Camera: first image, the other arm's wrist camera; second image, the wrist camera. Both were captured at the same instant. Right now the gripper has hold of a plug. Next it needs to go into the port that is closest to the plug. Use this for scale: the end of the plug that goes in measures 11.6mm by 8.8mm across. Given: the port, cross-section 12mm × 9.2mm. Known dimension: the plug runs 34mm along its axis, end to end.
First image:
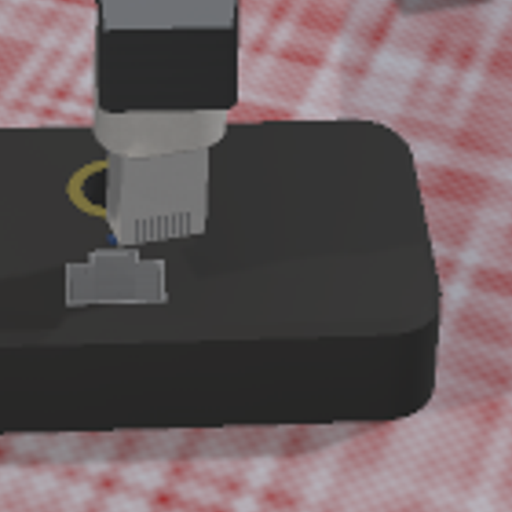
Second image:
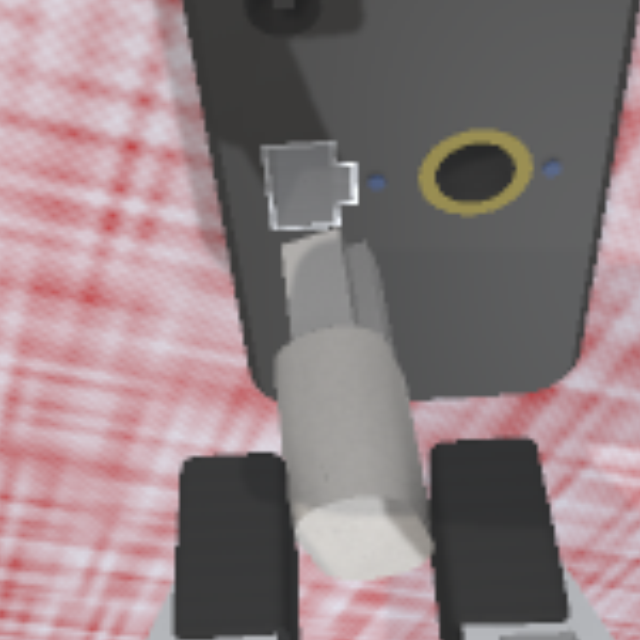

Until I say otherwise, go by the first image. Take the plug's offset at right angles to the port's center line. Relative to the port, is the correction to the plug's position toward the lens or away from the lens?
Toward the lens

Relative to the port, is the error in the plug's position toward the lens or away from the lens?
Away from the lens

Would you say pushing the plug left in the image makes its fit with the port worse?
No

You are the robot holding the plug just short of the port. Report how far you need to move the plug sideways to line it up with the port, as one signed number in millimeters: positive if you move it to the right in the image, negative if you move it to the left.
-5.3 mm

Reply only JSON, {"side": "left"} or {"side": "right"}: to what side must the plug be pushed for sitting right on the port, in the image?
{"side": "left"}

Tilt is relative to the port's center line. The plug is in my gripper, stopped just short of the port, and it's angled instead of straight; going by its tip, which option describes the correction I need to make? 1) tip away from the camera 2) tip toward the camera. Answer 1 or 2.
1

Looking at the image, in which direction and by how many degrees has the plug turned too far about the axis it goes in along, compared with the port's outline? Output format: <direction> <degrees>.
counterclockwise 15
